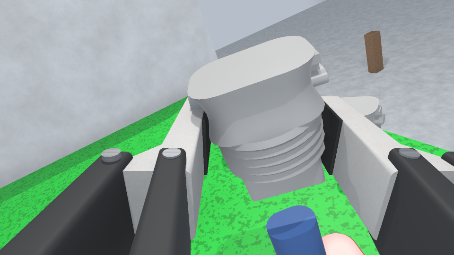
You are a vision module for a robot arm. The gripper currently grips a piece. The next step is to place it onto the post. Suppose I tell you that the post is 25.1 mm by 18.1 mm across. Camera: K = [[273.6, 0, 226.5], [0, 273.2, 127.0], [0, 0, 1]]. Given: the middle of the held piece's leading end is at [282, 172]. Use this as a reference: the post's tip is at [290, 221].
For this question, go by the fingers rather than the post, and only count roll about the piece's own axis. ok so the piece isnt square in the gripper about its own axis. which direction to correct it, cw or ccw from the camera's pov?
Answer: cw
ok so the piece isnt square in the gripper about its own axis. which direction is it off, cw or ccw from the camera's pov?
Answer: ccw
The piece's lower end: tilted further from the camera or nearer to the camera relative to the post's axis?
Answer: further
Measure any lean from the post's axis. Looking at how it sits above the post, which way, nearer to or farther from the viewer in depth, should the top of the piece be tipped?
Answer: Away from the viewer
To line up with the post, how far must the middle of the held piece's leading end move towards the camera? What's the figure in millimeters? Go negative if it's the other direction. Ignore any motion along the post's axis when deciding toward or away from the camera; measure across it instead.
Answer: 5.8
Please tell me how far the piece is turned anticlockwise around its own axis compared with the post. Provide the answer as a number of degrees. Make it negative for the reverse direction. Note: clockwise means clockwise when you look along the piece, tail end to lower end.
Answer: -9
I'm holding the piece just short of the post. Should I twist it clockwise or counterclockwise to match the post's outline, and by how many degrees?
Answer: Counterclockwise, 9 degrees.
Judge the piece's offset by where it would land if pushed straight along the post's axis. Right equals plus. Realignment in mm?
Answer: -3.6 mm
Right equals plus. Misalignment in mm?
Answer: 3.6 mm
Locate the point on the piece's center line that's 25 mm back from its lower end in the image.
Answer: [268, 131]
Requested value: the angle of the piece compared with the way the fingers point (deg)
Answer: 81
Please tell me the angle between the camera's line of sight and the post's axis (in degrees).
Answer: 43
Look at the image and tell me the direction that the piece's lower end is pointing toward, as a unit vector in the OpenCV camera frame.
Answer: [0.34, 0.78, 0.53]
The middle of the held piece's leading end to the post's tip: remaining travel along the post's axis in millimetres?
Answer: 26.1 mm
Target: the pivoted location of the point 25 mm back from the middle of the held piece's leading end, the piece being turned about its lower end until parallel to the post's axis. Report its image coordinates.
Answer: [268, 127]
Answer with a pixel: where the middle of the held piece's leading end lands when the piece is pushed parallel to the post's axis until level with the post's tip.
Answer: [294, 211]
